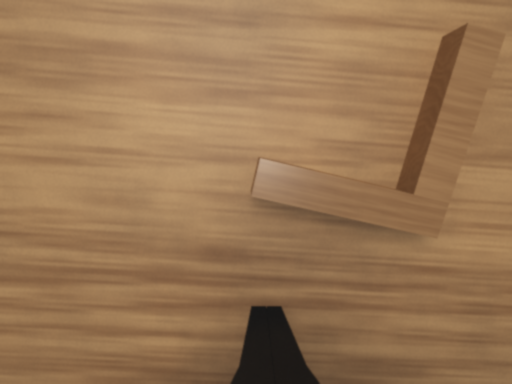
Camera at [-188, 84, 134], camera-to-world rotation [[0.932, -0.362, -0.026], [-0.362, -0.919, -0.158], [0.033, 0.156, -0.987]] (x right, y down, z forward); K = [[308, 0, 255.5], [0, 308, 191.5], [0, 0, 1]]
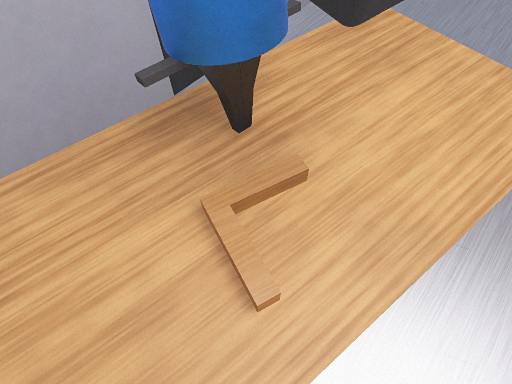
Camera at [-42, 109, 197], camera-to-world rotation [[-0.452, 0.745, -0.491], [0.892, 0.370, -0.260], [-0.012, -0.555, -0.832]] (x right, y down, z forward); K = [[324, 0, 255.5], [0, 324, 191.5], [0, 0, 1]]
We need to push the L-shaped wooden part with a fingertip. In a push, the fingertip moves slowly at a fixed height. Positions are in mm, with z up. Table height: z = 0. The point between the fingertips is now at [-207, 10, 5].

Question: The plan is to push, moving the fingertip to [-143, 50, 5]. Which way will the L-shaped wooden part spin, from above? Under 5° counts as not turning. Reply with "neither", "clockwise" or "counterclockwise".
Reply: neither
